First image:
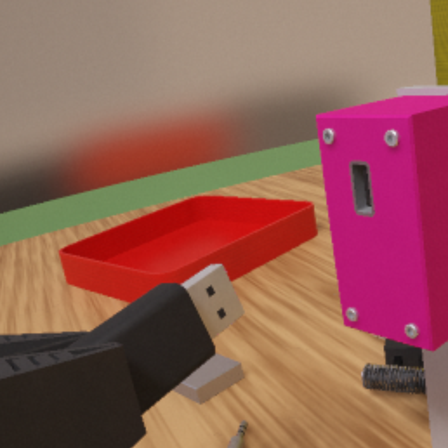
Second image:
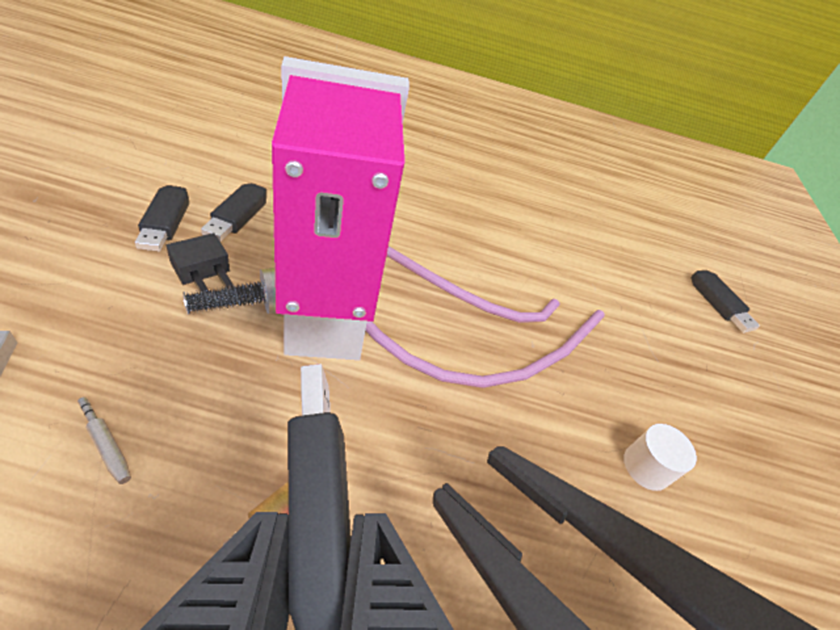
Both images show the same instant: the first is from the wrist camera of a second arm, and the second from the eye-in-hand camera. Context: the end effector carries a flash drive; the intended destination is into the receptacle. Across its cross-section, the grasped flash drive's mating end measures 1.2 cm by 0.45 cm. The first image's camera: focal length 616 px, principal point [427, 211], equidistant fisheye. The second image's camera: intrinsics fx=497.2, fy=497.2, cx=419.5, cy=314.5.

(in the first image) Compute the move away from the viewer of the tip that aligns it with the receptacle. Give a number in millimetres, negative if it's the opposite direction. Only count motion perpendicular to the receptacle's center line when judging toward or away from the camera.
-3
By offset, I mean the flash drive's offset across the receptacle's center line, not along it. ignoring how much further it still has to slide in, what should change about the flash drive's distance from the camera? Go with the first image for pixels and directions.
make it closer
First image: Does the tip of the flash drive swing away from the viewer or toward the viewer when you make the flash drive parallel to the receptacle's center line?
Toward
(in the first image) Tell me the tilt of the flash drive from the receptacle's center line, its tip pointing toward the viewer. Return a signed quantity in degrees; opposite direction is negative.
-3
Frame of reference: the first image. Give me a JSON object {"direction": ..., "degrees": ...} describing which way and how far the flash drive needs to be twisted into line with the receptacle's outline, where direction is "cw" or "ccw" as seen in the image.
{"direction": "cw", "degrees": 11}
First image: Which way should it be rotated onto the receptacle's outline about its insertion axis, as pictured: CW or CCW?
CW
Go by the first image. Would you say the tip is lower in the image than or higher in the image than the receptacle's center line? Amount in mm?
Lower, 10 mm
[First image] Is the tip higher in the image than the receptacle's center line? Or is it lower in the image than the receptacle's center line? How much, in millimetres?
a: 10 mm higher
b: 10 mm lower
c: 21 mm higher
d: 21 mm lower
b
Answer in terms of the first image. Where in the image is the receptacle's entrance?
[361, 188]
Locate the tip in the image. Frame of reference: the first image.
[228, 288]
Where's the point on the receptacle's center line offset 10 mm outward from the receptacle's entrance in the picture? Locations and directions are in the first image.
[334, 198]
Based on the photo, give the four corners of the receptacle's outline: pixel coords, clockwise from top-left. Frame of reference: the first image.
[351, 163], [366, 165], [372, 213], [357, 211]
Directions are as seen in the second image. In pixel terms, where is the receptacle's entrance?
[328, 215]
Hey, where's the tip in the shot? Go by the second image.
[315, 376]
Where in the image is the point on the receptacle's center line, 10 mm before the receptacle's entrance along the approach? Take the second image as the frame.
[325, 240]
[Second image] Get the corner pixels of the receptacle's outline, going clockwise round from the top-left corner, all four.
[319, 195], [339, 197], [336, 235], [317, 233]
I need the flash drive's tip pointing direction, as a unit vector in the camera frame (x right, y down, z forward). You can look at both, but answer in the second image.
[-0.15, -0.84, 0.52]
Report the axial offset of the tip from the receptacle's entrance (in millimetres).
45 mm
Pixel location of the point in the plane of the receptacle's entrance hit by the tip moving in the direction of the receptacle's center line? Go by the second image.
[328, 244]
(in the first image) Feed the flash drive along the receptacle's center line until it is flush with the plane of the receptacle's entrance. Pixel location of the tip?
[368, 226]
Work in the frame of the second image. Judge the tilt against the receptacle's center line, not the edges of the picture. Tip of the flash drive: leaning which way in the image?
Left
